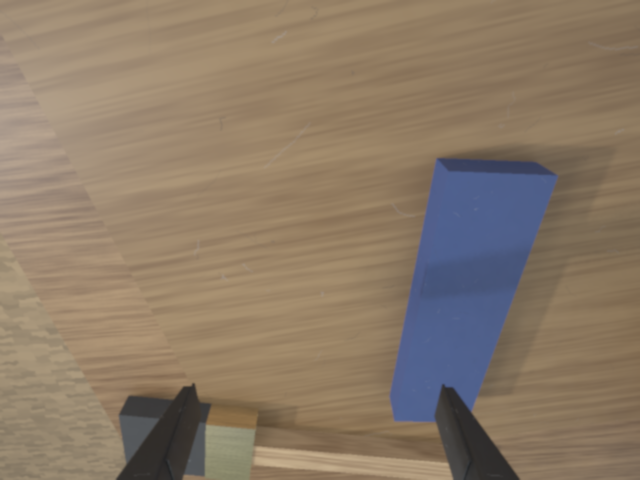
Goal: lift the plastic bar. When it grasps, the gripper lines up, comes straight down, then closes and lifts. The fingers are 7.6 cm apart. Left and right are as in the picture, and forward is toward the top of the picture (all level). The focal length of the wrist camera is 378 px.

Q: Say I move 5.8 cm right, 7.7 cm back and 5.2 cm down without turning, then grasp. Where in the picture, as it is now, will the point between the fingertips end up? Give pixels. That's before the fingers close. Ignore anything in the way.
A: (426, 411)

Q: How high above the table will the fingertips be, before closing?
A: 0.7 cm

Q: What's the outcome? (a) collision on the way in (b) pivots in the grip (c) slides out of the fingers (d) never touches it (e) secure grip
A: e

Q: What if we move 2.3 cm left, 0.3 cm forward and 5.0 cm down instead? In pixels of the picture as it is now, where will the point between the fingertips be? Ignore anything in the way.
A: (265, 296)

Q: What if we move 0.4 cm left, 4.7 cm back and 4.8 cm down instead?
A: (309, 379)

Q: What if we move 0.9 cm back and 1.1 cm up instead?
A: (318, 451)

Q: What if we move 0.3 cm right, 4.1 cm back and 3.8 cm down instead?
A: (324, 386)

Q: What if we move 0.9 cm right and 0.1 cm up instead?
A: (347, 402)

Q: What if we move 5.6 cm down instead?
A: (318, 291)

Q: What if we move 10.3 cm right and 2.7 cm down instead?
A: (587, 337)
